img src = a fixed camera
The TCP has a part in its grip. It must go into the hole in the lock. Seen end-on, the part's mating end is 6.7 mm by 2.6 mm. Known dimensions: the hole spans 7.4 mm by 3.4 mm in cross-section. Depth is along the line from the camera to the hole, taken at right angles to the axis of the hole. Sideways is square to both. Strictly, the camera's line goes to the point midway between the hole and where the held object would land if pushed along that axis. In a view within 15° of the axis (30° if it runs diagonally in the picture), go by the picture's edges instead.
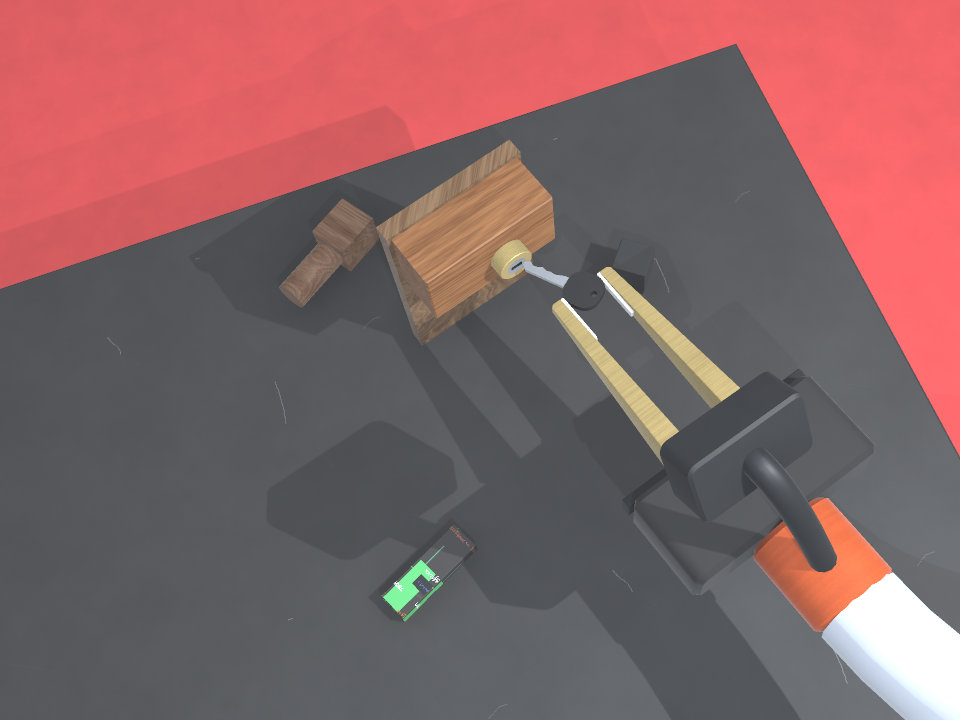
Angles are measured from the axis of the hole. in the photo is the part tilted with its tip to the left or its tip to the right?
left
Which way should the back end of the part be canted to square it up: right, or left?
It should be canted left.
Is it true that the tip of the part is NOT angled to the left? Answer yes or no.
no
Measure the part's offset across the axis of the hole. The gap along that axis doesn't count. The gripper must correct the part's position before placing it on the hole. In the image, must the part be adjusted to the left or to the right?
To the left
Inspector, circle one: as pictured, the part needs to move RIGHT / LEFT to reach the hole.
Left
